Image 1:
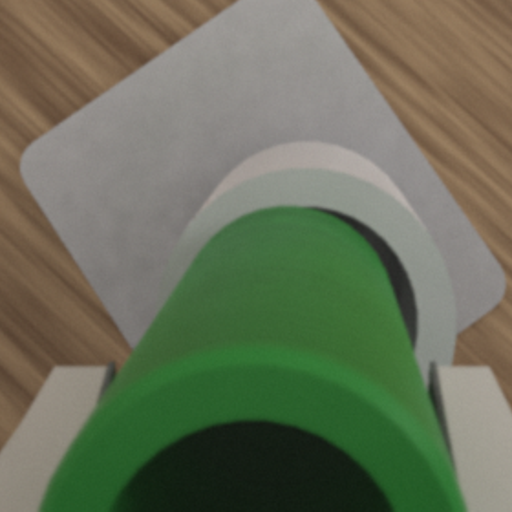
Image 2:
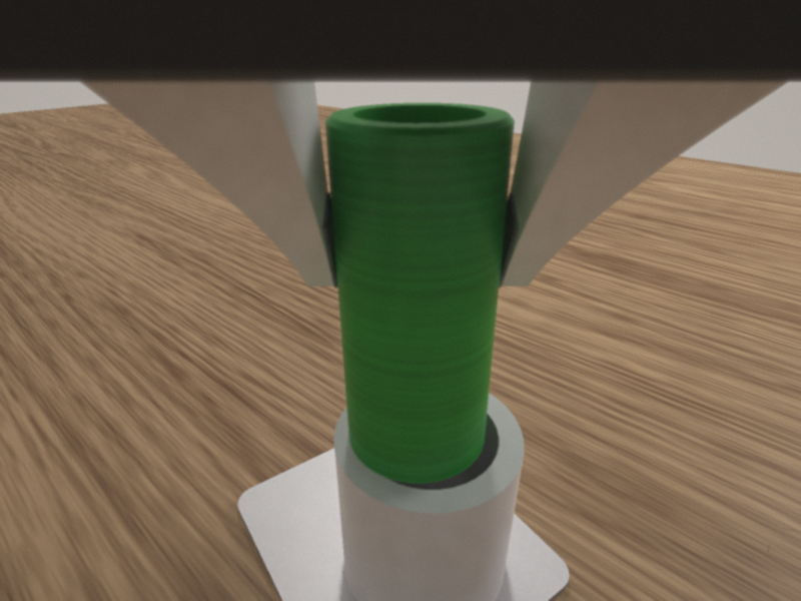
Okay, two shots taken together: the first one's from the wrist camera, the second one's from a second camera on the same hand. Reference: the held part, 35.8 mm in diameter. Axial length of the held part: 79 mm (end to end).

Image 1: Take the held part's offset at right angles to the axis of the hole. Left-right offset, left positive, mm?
3 mm
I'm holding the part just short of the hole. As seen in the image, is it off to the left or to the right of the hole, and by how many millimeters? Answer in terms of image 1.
To the left, 3 mm
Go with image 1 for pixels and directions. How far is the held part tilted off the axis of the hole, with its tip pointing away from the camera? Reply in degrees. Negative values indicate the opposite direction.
1
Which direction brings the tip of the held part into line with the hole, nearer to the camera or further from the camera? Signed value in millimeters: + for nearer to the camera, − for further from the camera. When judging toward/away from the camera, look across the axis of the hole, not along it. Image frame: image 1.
-1
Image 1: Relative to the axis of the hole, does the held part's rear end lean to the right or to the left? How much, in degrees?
Left, 1 degree
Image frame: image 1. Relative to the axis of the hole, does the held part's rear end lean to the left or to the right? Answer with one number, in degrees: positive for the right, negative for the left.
-1
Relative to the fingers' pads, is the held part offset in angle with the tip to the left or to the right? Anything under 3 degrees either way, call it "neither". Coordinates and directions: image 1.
neither
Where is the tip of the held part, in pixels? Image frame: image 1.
(286, 317)
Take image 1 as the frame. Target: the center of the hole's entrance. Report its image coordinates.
(305, 321)
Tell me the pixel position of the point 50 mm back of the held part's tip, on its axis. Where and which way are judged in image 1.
(270, 440)
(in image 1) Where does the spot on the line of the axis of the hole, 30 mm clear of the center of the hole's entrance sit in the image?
(304, 386)
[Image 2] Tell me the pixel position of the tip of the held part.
(416, 429)
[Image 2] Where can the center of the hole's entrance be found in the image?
(428, 432)
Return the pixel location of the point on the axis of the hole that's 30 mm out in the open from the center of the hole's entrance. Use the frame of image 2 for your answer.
(431, 337)
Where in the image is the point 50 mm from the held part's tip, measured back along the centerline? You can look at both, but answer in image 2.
(418, 254)
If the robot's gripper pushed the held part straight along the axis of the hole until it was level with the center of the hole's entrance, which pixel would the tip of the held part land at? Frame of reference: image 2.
(416, 430)
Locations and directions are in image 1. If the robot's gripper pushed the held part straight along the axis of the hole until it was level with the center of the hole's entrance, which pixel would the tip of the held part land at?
(286, 316)
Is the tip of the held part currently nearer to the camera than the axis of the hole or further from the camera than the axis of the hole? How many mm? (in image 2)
Further, 1 mm
